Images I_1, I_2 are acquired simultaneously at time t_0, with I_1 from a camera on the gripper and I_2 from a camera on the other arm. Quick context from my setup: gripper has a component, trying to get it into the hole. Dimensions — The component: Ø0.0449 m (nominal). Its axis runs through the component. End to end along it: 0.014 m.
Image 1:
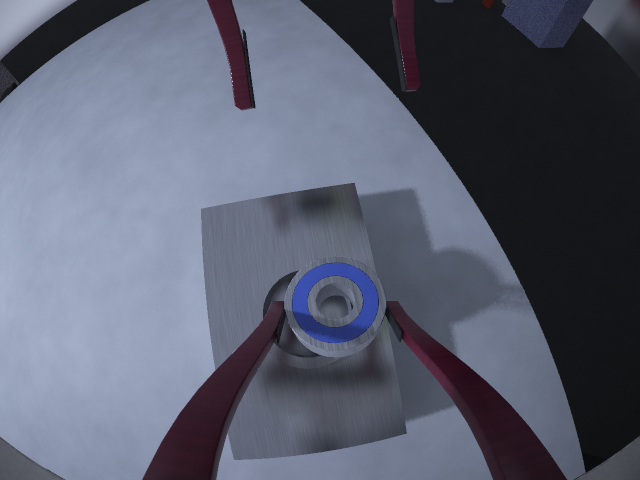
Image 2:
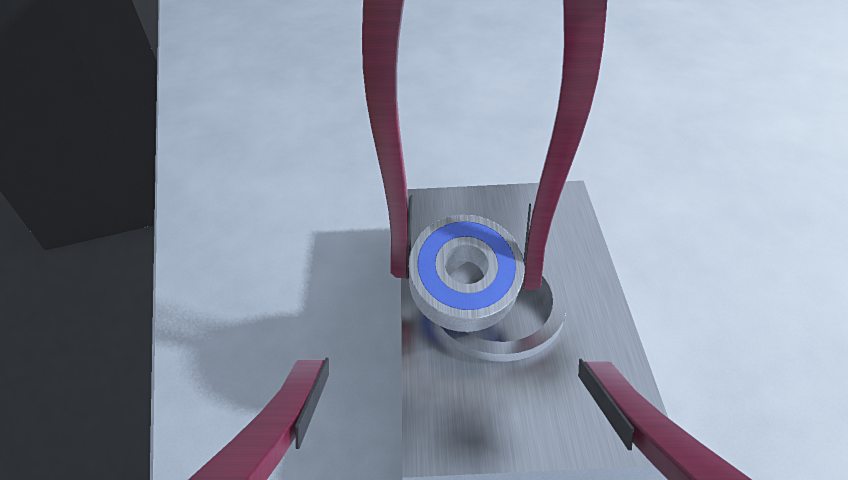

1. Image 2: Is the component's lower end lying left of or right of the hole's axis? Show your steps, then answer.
Bottom at (463, 279), hole at (497, 295)
Gap along the axis ≈ 9.1 mm
Pushed straight in, it lands at (463, 293)
Its miss has a component of 34.1 px left
Scale that way ≈ 2.4 px/mm
Offset = 34.1 / 2.4 = 14.2 mm
Final answer: left
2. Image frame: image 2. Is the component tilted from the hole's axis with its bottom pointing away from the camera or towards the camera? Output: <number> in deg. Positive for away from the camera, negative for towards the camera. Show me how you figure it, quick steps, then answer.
Bottom at (463, 279)
10 mm back along its center line: (465, 268)
If it were straight, that would be at (464, 263)
The difference has a component of 5.0 px towards the camera
At about 1.9 px/mm, that's 5.0 / 1.9 = 2.6 mm
Its tail end leans asin(2.6 / 10) = 15° that way, so its bottom points away from the camera
Final answer: 15
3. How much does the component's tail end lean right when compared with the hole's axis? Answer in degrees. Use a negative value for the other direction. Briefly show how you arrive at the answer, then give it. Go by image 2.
Bottom at (463, 279)
10 mm back along its center line: (465, 268)
If it were straight, that would be at (464, 263)
The difference has a component of 2.0 px right
At about 2.54 px/mm, that's 2.0 / 2.54 = 0.8 mm
Its tail end leans asin(0.8 / 10) = 5° that way, so its bottom points left
Final answer: 5
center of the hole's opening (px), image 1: (307, 313)
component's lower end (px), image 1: (336, 311)
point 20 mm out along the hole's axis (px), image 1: (305, 310)
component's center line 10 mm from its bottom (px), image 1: (335, 304)
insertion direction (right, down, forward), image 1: [-0.01, 0.31, 0.95]
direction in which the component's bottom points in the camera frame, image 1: [0.08, 0.55, 0.83]
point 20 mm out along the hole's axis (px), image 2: (500, 264)
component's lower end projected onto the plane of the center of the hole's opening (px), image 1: (335, 312)
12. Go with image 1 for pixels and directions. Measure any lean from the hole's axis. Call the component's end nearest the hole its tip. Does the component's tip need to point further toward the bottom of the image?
No
